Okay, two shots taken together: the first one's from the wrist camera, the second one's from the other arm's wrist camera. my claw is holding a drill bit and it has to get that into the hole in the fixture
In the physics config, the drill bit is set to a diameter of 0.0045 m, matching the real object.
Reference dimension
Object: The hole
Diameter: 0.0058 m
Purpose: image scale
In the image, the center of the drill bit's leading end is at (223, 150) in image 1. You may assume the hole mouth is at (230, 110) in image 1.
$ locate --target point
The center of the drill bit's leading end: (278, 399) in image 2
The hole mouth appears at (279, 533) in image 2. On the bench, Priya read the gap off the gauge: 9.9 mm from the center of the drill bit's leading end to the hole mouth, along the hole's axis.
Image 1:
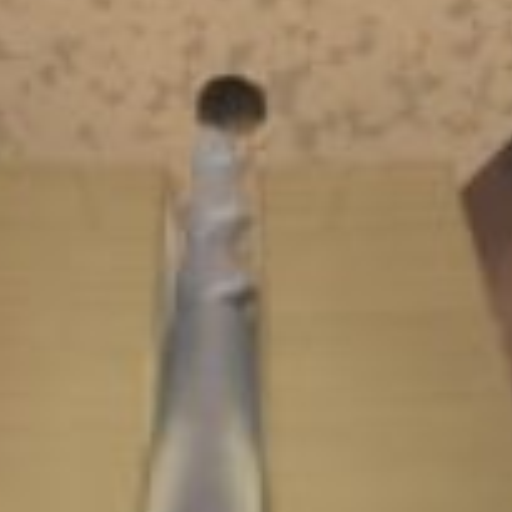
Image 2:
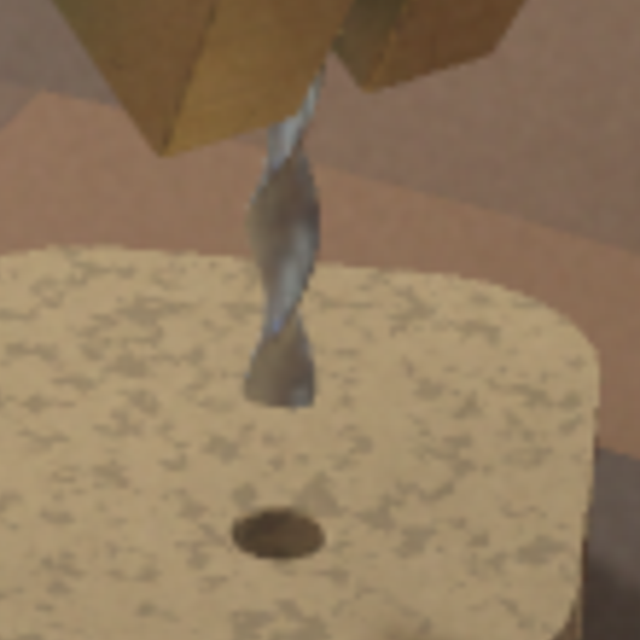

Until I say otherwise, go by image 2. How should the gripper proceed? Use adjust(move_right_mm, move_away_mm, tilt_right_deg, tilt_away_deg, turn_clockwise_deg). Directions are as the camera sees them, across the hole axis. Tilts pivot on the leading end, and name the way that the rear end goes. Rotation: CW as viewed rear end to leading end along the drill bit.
adjust(0.3, 0.4, 0, 0, 0)
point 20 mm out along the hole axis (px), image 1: (228, 195)
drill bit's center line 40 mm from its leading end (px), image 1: (209, 419)
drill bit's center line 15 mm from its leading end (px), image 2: (284, 180)
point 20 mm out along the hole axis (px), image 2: (287, 250)
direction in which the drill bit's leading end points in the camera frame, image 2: [-0.03, 0.85, 0.53]
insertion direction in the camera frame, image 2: [-0.03, 0.85, 0.53]
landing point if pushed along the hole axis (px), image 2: (275, 536)
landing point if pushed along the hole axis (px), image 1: (225, 111)
